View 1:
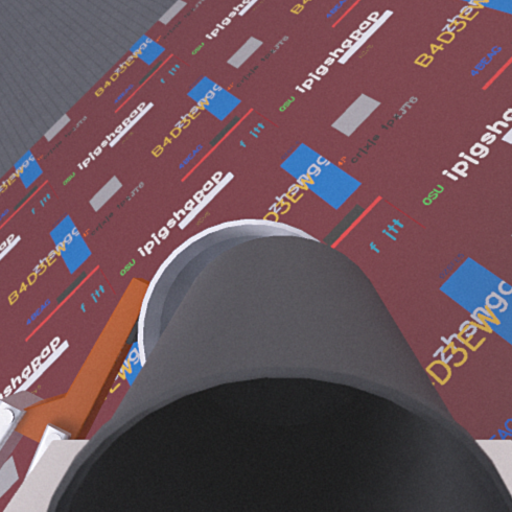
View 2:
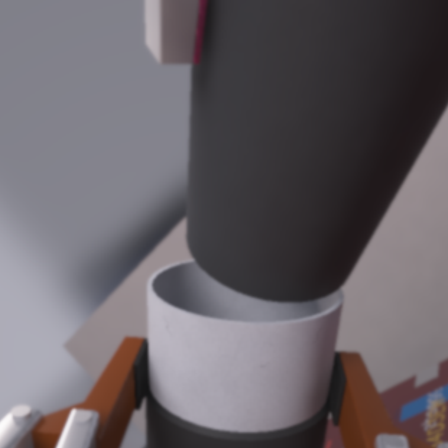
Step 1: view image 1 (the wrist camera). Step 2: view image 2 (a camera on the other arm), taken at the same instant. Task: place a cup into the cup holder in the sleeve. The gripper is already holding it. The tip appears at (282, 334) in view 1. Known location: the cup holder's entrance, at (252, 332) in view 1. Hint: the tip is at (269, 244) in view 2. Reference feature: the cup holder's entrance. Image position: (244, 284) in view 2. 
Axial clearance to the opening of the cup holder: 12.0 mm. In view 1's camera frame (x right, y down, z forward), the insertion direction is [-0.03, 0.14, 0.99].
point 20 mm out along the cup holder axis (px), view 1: (251, 336)
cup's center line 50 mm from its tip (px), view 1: (282, 456)
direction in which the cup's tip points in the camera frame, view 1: [0.00, -0.24, 0.97]
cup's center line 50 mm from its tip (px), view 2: (320, 65)
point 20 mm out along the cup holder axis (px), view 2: (249, 218)
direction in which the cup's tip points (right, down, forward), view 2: [-0.13, 0.66, 0.74]
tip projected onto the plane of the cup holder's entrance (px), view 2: (266, 282)
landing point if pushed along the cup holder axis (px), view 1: (280, 332)
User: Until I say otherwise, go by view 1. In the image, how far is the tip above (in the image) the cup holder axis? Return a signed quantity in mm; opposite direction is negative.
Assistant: 0
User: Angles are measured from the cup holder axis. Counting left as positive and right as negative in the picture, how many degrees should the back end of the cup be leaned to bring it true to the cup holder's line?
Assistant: -2°
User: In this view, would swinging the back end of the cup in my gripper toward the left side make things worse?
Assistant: Yes
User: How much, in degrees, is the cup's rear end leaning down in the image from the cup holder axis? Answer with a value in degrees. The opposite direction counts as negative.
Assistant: 22
